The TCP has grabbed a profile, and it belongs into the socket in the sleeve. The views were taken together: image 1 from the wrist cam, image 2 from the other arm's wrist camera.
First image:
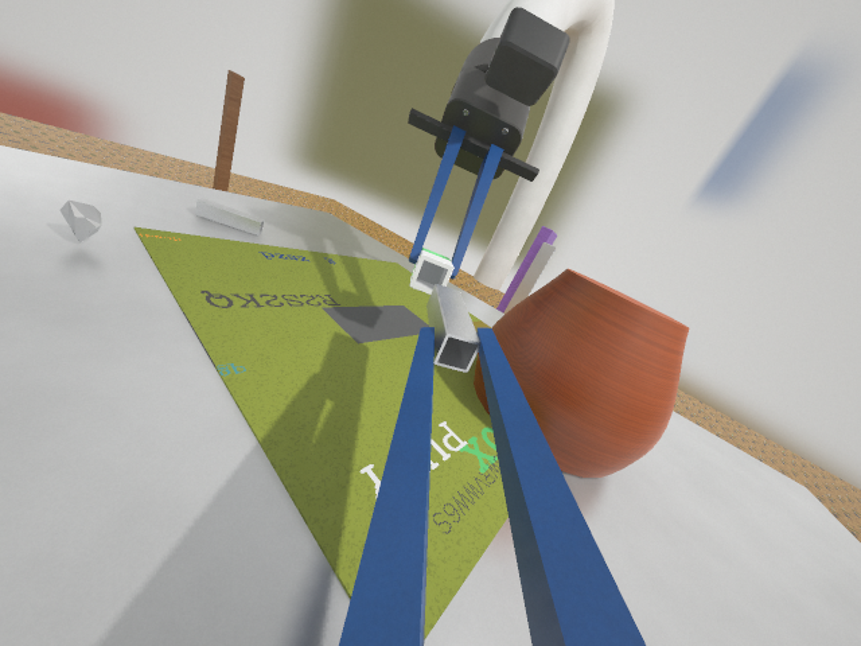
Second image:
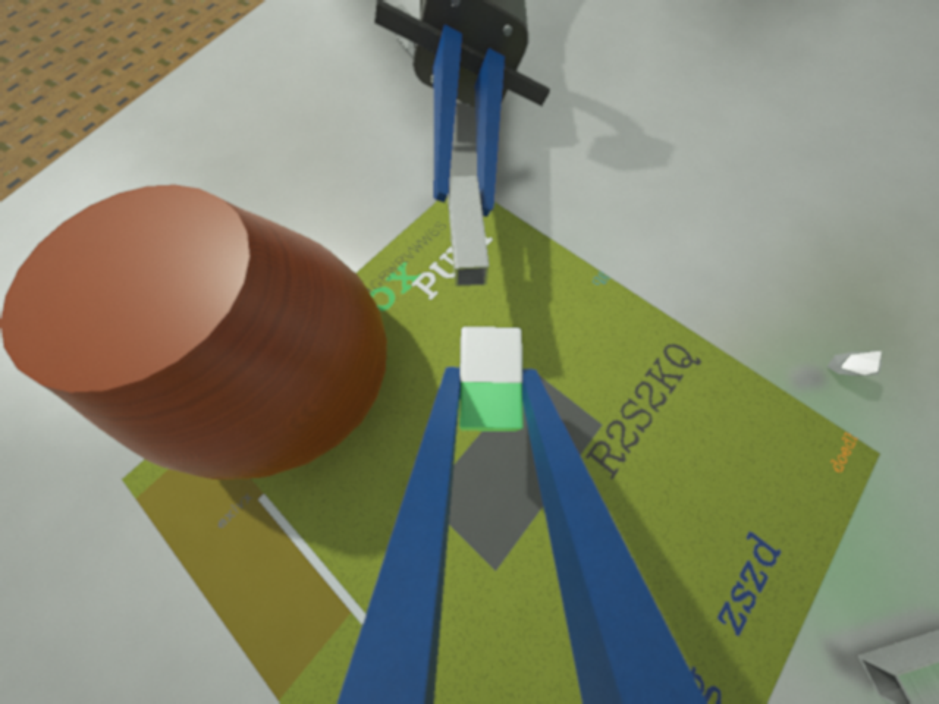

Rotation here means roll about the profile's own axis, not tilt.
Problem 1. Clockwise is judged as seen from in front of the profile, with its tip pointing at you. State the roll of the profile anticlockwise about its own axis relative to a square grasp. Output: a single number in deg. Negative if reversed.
+21
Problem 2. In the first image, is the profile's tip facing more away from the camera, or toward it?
away
